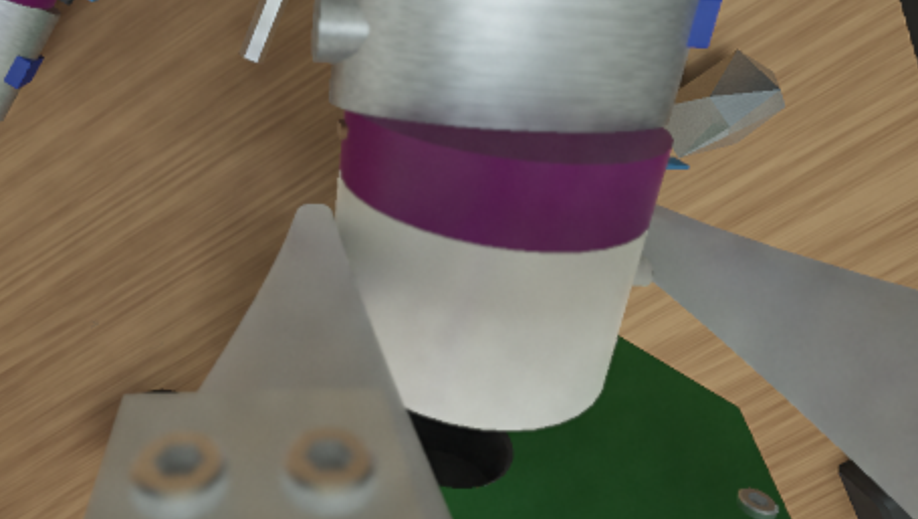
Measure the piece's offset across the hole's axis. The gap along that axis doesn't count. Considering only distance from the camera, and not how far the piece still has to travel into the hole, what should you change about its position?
Move it closer to the camera
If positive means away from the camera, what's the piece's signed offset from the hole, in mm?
+3 mm
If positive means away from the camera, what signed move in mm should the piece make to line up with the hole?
-3 mm
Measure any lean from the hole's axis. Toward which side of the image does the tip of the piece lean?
Left
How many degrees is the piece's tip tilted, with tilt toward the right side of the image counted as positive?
-2°
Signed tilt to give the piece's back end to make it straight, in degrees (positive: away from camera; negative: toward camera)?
+2°
